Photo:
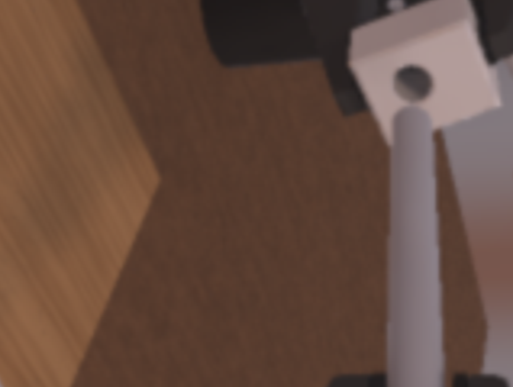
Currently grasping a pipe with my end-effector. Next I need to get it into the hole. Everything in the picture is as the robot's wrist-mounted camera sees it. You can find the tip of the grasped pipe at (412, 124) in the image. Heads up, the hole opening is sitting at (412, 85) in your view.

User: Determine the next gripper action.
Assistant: It's lined up and straight, so guide it straight in.
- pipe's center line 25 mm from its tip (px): (412, 178)
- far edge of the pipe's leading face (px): (412, 143)
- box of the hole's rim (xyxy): [392, 66, 431, 103]
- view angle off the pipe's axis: 24°
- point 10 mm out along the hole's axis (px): (412, 103)
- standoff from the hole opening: 20.7 mm
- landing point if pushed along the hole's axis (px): (412, 85)
